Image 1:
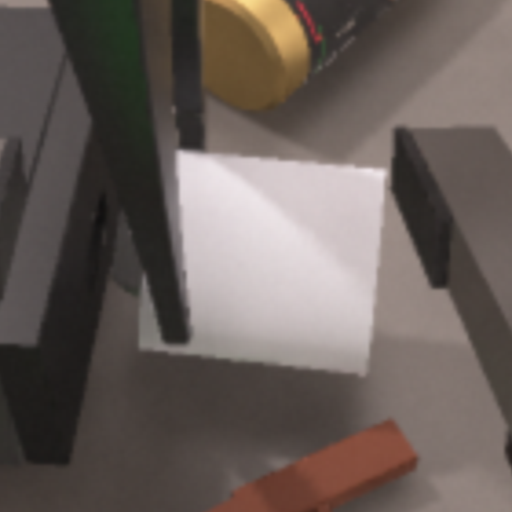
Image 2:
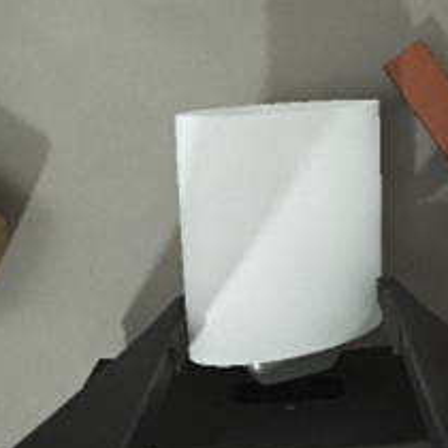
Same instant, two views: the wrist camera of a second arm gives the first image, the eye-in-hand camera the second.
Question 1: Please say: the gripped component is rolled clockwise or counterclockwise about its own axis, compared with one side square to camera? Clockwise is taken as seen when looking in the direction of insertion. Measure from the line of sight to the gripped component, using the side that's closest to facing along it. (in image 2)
counterclockwise

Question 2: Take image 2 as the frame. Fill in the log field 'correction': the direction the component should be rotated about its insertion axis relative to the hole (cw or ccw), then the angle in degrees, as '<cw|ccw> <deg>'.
cw 29

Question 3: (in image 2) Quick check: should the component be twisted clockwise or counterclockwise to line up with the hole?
clockwise

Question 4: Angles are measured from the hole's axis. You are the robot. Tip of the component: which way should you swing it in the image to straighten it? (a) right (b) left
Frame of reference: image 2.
a

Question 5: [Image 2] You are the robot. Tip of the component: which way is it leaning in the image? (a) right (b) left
b

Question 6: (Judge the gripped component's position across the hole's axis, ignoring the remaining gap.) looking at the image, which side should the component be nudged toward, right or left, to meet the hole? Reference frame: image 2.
left

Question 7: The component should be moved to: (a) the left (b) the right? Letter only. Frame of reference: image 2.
a

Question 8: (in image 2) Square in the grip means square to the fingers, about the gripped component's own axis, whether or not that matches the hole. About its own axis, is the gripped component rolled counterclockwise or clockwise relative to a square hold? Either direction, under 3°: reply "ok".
counterclockwise

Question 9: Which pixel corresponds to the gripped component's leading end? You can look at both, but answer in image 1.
(119, 243)

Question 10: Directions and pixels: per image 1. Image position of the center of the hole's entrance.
(97, 241)

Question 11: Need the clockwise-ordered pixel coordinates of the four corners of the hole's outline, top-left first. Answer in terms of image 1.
(103, 185), (108, 218), (91, 299), (84, 267)

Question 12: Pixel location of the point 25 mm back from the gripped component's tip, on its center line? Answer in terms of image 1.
(231, 255)

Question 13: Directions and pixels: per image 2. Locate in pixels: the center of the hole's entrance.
(290, 388)

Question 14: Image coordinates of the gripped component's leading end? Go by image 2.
(291, 369)

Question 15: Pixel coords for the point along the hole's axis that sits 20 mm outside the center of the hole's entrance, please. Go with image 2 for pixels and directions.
(282, 305)

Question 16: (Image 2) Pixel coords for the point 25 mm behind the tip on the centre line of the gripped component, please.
(288, 260)

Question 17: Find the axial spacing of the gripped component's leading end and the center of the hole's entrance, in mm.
5.1

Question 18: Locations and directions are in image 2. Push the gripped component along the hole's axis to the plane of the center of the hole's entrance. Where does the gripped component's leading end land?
(293, 390)

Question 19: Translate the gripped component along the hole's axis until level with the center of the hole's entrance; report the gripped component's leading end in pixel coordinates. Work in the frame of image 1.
(96, 242)
